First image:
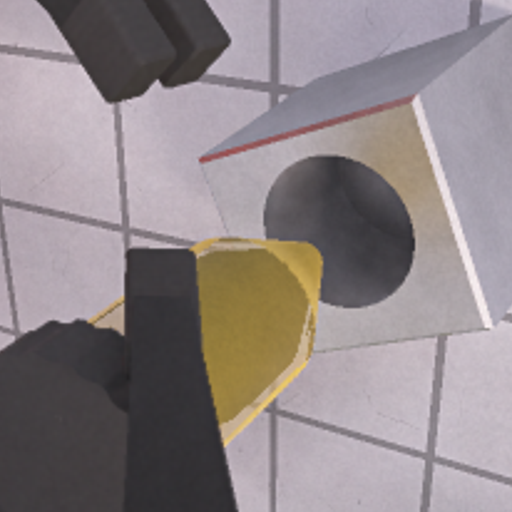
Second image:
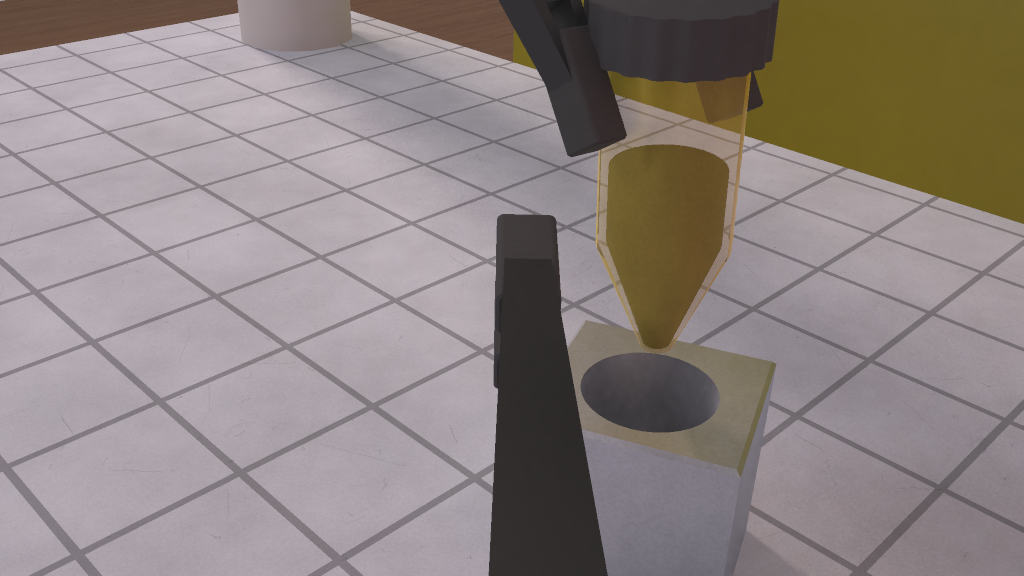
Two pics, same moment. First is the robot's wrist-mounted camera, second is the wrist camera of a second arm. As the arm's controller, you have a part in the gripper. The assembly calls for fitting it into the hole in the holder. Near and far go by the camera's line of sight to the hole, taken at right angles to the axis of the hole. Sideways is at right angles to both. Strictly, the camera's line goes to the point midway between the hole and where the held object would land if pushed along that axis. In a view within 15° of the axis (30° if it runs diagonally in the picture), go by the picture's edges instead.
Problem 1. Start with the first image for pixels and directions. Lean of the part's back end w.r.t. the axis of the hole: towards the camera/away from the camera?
towards
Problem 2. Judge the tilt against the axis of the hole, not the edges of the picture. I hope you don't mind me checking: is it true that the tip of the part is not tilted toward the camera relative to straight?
Yes
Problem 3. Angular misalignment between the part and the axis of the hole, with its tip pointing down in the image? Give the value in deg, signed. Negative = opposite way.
1
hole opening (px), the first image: (336, 233)
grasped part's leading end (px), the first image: (305, 260)
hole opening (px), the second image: (649, 390)
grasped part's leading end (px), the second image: (656, 344)
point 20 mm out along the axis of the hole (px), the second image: (658, 313)
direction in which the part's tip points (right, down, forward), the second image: [0.02, 0.86, 0.51]
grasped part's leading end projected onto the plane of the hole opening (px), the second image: (650, 391)
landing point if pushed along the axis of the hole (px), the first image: (334, 233)
